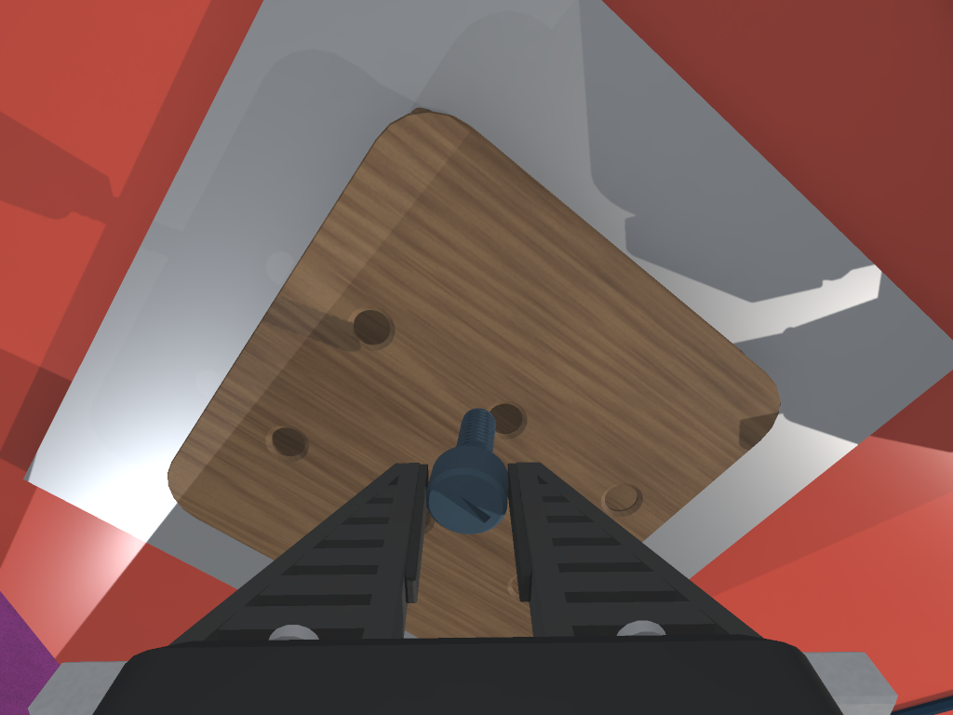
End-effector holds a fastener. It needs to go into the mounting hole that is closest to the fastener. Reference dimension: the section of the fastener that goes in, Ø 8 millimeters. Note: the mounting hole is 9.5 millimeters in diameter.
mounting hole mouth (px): (505, 420)
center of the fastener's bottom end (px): (479, 422)
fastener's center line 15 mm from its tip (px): (472, 460)
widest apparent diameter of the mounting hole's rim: 35 px
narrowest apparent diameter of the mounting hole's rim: 30 px
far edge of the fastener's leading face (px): (479, 436)
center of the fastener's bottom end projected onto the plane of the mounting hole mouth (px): (480, 386)

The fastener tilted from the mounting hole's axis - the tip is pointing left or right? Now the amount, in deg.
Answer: 4 degrees right

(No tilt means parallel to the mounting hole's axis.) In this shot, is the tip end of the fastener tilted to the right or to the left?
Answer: It's tilted to the right.

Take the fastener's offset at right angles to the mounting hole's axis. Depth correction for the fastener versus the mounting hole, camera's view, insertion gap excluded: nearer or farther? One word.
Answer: farther

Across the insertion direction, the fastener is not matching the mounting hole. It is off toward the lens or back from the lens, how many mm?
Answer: Toward the lens, 10.3 mm.

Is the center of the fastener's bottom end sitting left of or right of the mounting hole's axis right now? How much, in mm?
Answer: 6.5 mm left

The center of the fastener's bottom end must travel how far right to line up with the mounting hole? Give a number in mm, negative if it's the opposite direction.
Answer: 6.5
